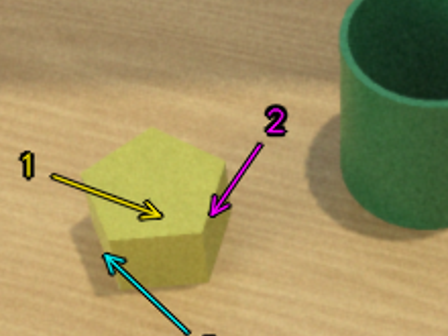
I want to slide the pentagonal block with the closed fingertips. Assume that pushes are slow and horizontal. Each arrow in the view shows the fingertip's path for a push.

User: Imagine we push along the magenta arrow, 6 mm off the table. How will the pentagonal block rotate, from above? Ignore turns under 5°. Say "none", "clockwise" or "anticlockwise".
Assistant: clockwise

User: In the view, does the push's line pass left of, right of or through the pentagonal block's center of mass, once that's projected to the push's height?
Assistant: Right of it

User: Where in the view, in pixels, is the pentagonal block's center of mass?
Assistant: (158, 211)

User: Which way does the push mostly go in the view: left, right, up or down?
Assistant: down

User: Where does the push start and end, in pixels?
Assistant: From (260, 145) to (212, 214)
